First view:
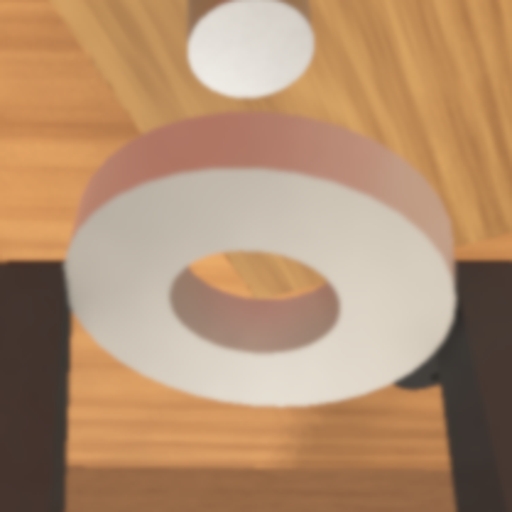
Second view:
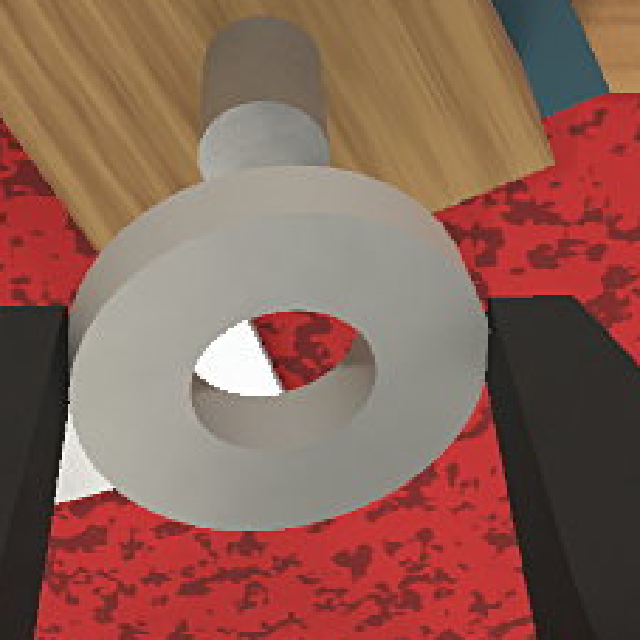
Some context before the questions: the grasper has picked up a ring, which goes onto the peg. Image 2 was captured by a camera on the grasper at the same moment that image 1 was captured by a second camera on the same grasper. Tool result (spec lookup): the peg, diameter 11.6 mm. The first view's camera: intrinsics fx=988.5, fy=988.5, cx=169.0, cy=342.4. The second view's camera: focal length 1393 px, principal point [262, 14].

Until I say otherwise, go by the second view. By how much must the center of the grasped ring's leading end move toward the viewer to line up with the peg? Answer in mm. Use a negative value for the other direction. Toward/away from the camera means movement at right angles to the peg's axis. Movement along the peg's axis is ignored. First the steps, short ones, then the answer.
The second view: leading end at [271, 328], peg at [263, 156]
The first view: leading end at [260, 249], peg at [250, 50]
Let g be the gap along the axis, d the offset away from the second view's camera, and s the offset to the right in the second view
s ≈ 0.4 mm
In the second view it looks 12.6 mm out along the axis: 0.56 g + 0.83 d = 12.6
In the first view it looks 15.4 mm out along the axis: 0.66 g - 0.75 d - 0.11 s = 15.4
Solving: g = 23.0 mm, d = -0.3 mm
Answer: -0.3
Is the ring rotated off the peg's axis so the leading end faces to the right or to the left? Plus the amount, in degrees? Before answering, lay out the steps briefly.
Leading end at [271, 328]
10 mm back along its center line: [294, 429]
If it were straight, that would be at [273, 428]
The difference has a component of 21.4 px to the right
At about 14.84 px/mm, that's 21.4 / 14.84 = 1.4 mm
Its tail end leans asin(1.4 / 10) = 8° that way, so its leading end points to the left
Answer: 8° left
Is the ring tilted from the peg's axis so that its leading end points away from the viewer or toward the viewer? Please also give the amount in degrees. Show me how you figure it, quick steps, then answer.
Leading end at [271, 328]
10 mm back along its center line: [294, 429]
If it were straight, that would be at [273, 428]
The difference has a component of 2.0 px away from the viewer
At about 10.88 px/mm, that's 2.0 / 10.88 = 0.2 mm
Its tail end leans asin(0.2 / 10) = 1° that way, so its leading end points toward the viewer
Answer: 1° toward
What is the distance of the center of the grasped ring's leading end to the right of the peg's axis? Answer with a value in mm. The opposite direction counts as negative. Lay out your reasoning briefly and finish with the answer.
Leading end at [271, 328], peg at [263, 156]
Gap along the axis ≈ 23.1 mm
Pushed straight on, it lands at [268, 152]
Its miss has a component of 4.3 px to the right
Scale that way ≈ 11.33 px/mm
Offset = 4.3 / 11.33 = 0.4 mm
Answer: +0.4
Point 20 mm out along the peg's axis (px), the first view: [263, 216]
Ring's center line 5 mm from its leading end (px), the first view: [254, 299]
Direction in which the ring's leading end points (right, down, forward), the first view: [0.14, -0.82, 0.55]
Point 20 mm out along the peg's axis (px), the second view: [265, 306]
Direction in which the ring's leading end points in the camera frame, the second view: [-0.15, -0.49, 0.86]
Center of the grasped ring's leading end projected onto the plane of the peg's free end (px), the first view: [246, 54]
